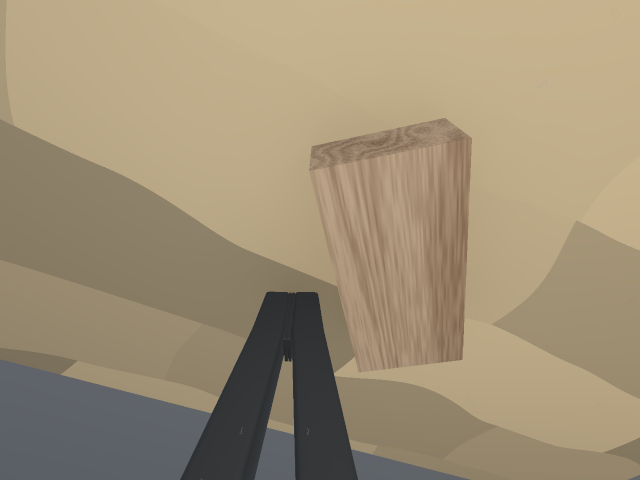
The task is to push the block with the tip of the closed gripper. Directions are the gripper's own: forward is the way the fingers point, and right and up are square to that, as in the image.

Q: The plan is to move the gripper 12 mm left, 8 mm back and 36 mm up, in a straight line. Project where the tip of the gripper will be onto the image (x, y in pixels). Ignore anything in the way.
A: [240, 230]

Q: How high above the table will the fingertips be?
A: 17 mm

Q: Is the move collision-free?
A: Yes
